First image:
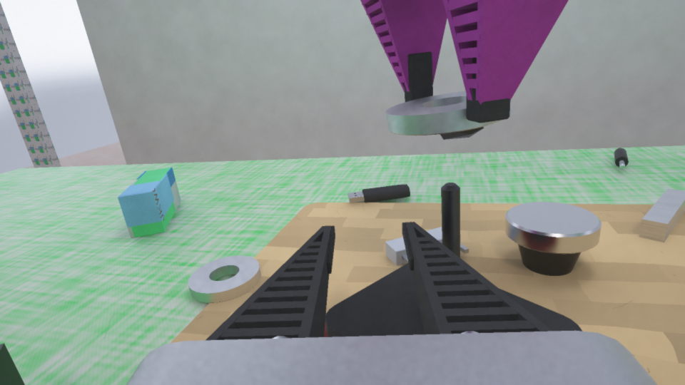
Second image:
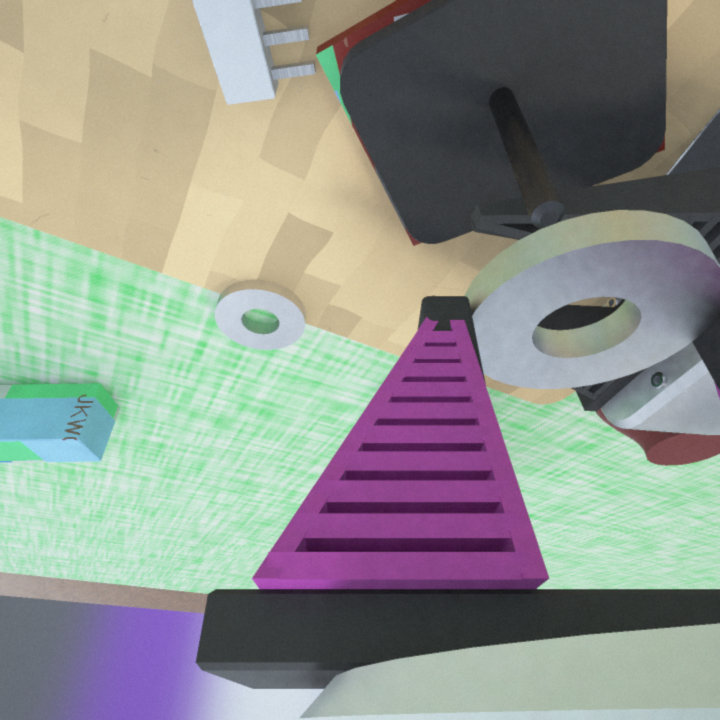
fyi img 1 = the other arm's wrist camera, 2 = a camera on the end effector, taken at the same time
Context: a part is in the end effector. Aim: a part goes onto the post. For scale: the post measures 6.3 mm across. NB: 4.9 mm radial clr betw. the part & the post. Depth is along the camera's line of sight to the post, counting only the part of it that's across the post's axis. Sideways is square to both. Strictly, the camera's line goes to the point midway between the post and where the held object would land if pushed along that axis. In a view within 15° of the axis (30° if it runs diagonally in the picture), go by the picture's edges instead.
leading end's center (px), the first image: (446, 120)
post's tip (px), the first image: (450, 184)
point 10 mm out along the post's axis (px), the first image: (450, 155)
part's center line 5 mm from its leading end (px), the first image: (445, 104)
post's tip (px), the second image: (549, 219)
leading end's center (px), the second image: (576, 301)
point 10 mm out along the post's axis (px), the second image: (563, 252)
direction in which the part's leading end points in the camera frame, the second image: [0.01, -0.84, 0.55]
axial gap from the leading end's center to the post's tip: 21.7 mm
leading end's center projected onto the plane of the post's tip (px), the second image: (544, 221)
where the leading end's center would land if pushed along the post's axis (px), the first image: (447, 183)
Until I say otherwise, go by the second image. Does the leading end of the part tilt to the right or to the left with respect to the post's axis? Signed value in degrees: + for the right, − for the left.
3.0
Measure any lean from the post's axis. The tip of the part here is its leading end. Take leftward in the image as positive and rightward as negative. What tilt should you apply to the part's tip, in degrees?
3.0°
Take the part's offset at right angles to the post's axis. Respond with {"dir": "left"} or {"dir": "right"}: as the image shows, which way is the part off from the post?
{"dir": "left"}
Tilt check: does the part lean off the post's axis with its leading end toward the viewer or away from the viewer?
toward
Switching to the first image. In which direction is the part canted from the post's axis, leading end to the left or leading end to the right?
right
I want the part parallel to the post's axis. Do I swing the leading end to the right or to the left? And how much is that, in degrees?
left, 4.3°
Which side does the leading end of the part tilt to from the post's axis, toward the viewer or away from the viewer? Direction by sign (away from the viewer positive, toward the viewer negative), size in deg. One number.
1.4
